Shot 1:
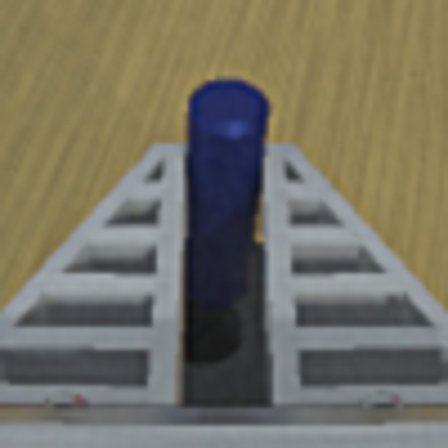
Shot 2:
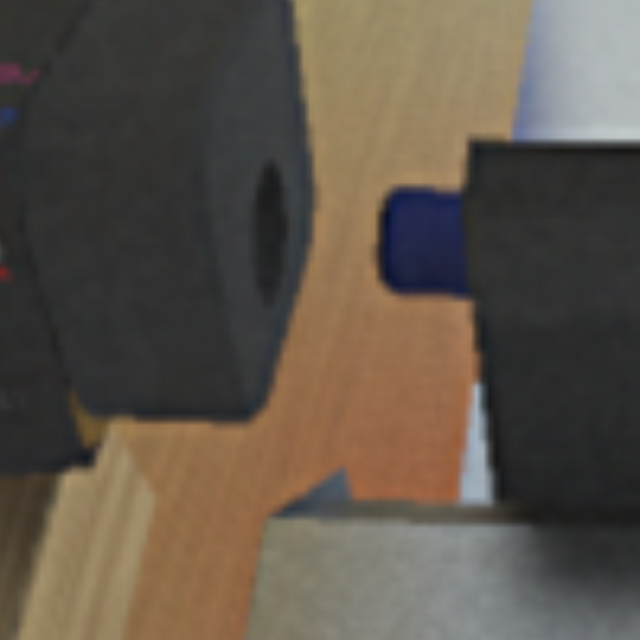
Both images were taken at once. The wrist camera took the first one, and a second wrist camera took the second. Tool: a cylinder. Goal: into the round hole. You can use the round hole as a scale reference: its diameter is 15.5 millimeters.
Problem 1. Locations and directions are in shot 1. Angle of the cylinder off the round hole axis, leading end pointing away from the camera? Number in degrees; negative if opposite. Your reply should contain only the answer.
1

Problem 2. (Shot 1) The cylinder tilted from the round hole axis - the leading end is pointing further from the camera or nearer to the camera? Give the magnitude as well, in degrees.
further, 1°

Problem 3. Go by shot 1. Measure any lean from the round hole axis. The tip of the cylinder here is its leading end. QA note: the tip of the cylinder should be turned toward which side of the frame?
Right

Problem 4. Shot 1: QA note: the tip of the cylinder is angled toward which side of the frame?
Left
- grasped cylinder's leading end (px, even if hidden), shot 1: (216, 283)
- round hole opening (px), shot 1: (202, 329)
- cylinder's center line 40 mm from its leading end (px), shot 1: (227, 121)
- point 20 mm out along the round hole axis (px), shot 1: (200, 263)
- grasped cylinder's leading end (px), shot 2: (381, 239)
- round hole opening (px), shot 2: (270, 233)
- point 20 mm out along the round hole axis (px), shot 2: (455, 236)
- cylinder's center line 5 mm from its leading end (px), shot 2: (427, 242)
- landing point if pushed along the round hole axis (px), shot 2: (276, 238)
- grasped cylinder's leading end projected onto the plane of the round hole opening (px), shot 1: (216, 321)
